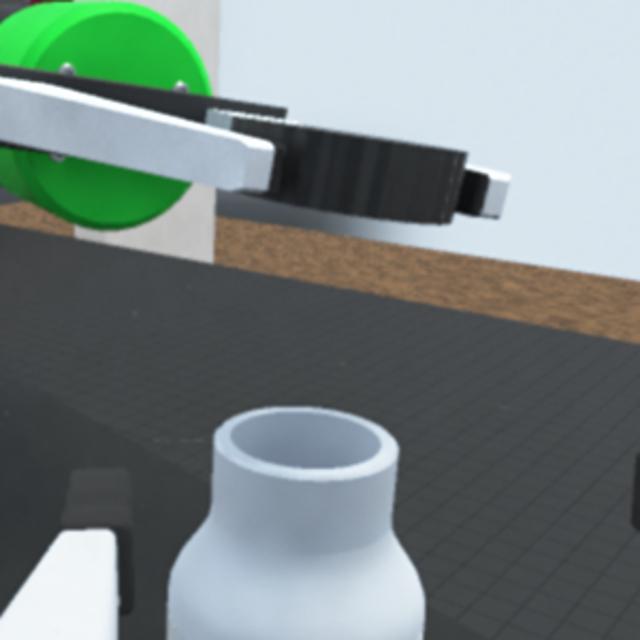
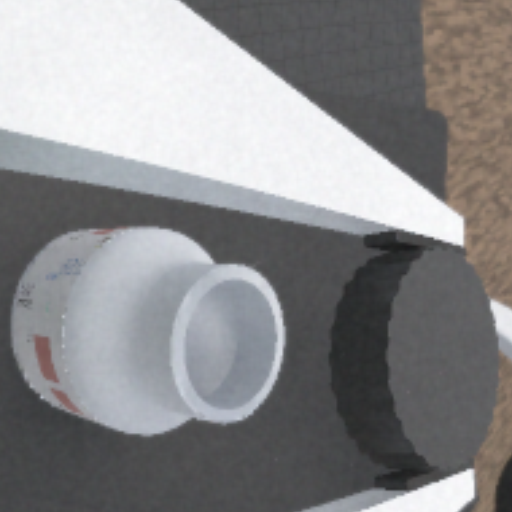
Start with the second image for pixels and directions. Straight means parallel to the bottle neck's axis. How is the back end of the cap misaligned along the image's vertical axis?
Tilted up
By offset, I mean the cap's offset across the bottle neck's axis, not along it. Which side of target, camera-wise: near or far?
Far.
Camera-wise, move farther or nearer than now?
Nearer
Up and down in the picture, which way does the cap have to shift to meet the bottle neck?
Down
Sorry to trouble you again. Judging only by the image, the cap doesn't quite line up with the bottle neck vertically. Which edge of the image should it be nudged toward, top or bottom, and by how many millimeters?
Bottom, 2 mm
